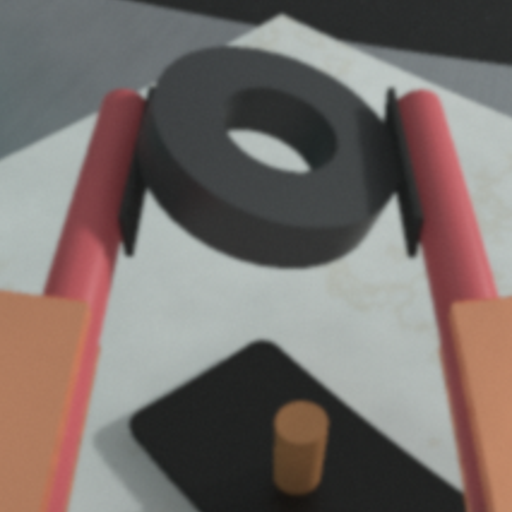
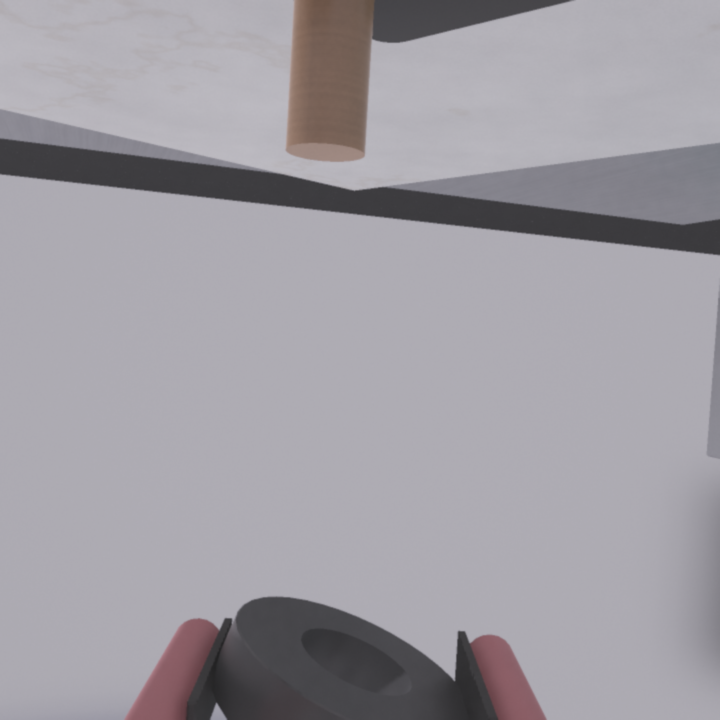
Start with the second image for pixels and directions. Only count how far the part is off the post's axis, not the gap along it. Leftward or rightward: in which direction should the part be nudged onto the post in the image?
Leftward
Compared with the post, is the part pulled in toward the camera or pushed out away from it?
Pushed out
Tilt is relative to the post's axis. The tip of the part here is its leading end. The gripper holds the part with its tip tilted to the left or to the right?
The tip is tilted to the right.
